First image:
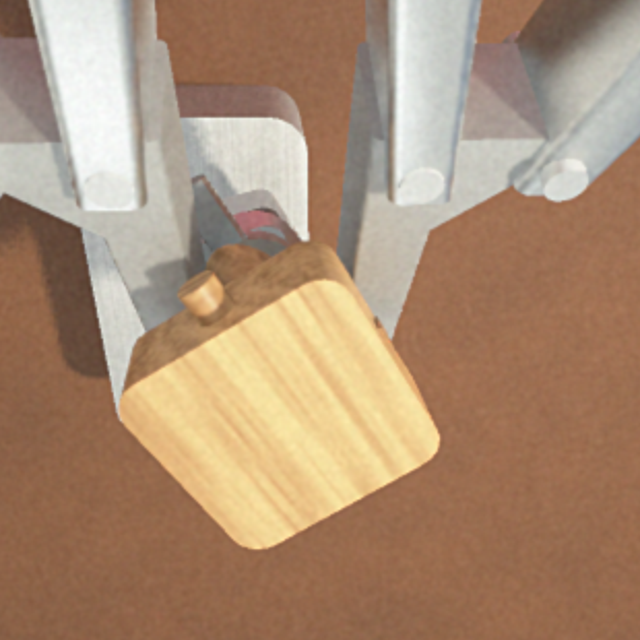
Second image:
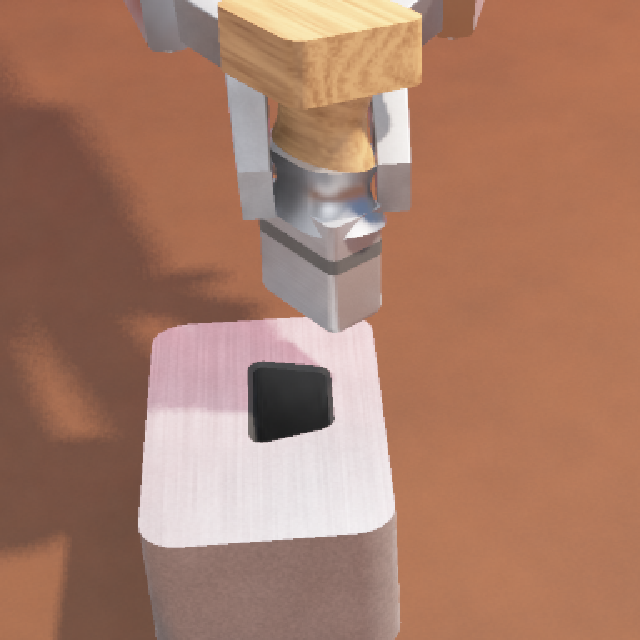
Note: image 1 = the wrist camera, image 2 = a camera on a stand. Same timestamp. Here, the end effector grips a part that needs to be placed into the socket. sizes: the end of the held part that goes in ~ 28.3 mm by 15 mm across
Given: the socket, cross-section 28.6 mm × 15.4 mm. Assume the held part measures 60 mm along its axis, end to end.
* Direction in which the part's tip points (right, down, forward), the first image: [-0.16, -0.46, 0.87]
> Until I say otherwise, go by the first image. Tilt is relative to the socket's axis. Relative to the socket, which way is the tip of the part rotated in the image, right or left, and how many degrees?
Left, 2 degrees
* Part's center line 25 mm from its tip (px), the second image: [323, 186]
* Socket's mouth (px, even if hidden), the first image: [225, 266]
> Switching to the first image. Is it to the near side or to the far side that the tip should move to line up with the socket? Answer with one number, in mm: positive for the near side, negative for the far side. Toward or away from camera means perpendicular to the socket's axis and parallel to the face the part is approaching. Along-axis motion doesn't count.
-12.1
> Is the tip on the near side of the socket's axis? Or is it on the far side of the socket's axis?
Near side
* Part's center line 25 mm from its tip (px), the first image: [270, 302]
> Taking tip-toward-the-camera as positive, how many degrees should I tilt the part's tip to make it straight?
4 degrees
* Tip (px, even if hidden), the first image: [263, 248]
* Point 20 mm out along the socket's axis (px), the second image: [283, 314]
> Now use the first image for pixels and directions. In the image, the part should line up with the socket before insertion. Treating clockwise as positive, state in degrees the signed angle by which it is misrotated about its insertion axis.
-30°
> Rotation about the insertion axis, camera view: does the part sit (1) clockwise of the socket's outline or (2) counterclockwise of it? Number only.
2
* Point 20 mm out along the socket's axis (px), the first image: [221, 311]
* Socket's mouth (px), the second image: [290, 398]
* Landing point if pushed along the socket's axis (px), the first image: [262, 217]
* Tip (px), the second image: [326, 301]
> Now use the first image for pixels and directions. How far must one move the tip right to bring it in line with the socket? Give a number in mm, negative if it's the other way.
-7.8
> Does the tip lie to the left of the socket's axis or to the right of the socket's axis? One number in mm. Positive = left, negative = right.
-7.8
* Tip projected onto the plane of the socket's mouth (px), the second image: [330, 366]
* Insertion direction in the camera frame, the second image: [0.00, 0.80, 0.60]
